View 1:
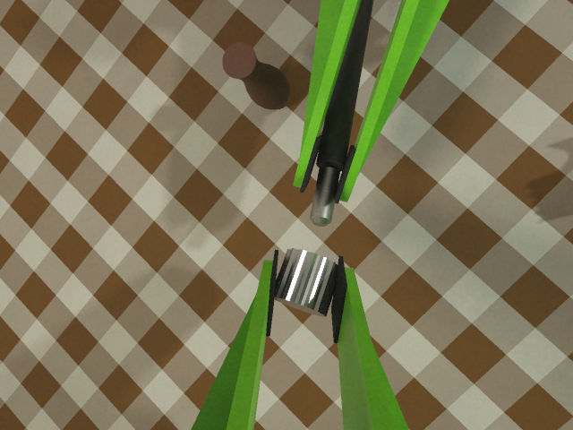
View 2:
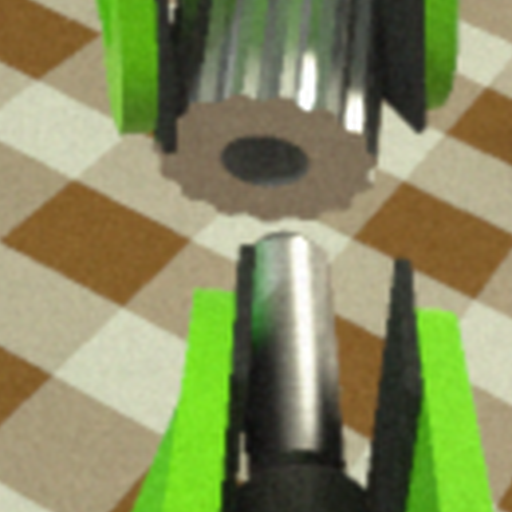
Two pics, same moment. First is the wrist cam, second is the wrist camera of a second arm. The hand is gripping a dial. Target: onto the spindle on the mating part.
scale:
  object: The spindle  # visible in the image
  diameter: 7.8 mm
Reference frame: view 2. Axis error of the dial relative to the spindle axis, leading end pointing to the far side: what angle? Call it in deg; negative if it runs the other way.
-1

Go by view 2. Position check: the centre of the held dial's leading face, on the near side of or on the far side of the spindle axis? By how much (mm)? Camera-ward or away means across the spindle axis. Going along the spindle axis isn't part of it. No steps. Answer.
Far side, 4.8 mm

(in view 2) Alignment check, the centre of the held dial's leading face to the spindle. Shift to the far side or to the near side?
Near side

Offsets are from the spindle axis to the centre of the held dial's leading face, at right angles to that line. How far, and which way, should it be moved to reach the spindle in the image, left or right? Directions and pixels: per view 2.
1.0 mm right

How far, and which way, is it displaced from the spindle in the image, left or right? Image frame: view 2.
1.0 mm left

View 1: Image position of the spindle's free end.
(319, 224)

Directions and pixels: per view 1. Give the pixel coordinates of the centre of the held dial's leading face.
(314, 259)

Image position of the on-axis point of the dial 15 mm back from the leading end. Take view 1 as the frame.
(300, 299)

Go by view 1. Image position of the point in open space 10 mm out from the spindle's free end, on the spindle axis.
(314, 251)

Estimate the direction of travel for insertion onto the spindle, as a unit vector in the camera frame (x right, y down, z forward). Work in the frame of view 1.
[0.19, -0.94, 0.29]

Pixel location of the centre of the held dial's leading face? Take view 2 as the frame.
(264, 161)

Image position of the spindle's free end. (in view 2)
(281, 245)

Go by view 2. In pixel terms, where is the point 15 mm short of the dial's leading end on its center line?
(279, 31)

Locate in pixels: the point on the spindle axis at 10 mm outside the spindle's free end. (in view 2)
(275, 146)

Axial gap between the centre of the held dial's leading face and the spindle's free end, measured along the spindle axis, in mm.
11.7 mm

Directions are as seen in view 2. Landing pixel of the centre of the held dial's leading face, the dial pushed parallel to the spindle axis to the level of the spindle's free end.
(271, 274)

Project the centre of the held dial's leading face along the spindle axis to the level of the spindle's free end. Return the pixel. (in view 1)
(319, 228)

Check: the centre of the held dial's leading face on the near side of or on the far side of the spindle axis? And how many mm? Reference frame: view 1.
Far side, 4.9 mm

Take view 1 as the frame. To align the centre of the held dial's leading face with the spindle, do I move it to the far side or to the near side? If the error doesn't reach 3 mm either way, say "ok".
Near side
